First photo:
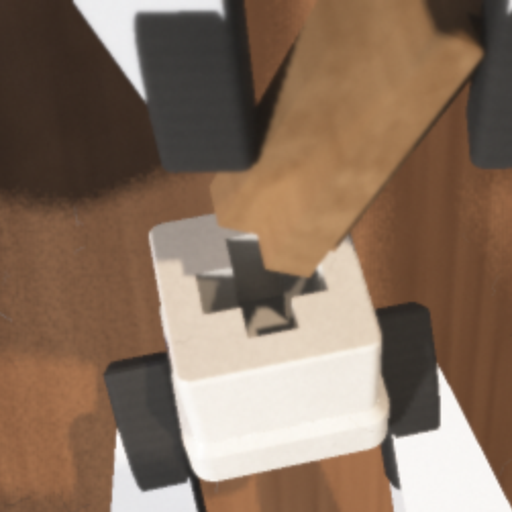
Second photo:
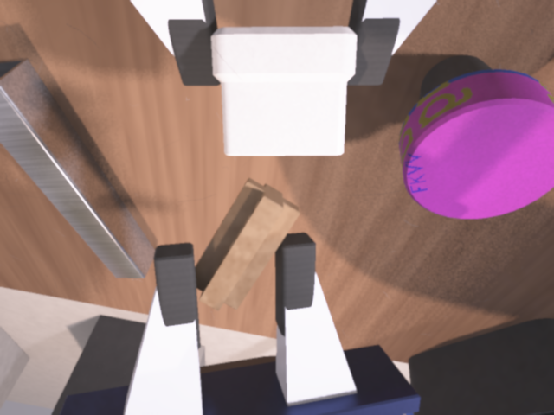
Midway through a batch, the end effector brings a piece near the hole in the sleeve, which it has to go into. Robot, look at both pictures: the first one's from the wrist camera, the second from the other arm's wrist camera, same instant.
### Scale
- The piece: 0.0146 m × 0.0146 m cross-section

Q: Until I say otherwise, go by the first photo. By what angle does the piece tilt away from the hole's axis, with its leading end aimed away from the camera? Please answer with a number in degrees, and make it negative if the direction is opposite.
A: -2
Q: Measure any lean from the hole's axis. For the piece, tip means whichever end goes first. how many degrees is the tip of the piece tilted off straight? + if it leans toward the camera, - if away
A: +2°
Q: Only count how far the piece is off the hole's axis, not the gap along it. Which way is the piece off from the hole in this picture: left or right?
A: right
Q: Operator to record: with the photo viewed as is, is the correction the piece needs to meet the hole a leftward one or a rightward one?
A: Leftward
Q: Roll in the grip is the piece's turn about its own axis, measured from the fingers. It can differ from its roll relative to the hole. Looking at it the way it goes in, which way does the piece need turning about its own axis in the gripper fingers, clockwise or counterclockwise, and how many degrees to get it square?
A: 15° clockwise
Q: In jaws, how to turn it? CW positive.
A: +15°
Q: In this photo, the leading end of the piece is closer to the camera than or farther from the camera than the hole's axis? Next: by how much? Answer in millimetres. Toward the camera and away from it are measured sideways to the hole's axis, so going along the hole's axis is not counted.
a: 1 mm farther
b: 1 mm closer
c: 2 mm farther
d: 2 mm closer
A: b
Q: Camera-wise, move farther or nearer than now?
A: Farther
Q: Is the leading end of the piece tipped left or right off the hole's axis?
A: Left
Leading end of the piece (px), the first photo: (273, 221)
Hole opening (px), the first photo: (261, 282)
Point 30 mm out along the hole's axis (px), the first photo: (232, 74)
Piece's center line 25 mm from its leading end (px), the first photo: (401, 33)
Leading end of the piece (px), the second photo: (274, 194)
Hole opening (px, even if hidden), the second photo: (282, 147)
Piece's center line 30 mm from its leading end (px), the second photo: (213, 291)
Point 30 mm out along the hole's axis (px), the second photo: (283, 264)
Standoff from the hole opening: 11 mm
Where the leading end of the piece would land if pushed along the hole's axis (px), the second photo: (273, 148)
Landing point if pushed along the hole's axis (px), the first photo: (279, 285)
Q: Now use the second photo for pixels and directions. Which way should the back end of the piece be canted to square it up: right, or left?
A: It should be canted right.
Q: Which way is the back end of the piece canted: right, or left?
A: It's canted left.
